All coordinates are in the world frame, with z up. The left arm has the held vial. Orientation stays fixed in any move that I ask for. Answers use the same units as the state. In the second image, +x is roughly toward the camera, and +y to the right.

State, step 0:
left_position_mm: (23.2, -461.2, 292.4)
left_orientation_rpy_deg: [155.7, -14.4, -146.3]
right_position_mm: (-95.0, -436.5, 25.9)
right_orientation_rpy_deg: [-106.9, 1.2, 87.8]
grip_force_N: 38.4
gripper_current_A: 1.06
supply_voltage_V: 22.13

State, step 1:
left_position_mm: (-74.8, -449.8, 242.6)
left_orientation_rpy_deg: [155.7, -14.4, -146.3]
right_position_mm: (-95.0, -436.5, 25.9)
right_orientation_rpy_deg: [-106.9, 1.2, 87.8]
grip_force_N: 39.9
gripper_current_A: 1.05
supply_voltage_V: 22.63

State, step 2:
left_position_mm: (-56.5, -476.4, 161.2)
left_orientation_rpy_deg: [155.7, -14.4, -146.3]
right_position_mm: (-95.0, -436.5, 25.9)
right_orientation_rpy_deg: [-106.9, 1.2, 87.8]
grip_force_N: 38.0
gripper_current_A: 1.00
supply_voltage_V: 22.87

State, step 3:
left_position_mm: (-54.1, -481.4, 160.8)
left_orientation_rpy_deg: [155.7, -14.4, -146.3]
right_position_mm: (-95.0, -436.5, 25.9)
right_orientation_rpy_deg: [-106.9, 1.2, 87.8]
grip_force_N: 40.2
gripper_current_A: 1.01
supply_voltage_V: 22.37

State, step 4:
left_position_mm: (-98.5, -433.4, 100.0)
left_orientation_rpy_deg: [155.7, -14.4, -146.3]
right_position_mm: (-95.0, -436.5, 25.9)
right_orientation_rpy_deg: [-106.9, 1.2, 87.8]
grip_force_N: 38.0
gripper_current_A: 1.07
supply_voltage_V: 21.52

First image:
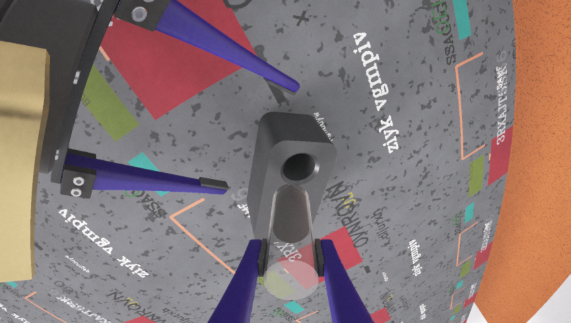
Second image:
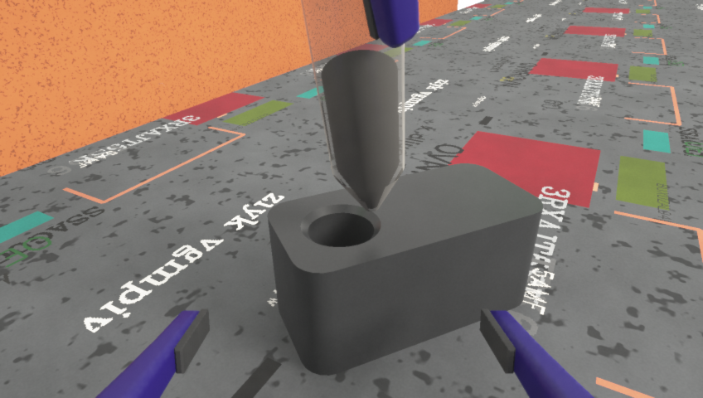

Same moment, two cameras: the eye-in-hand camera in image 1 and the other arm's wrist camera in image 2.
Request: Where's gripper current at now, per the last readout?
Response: 1.07 A
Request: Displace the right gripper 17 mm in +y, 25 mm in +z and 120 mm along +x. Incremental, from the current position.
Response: (120.0, 17.0, 25.0)
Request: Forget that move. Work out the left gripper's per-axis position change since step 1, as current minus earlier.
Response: (-23.7, 16.4, -142.6)
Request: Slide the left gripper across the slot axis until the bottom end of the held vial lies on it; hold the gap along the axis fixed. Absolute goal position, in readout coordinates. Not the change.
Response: (-101.8, -442.3, 100.0)
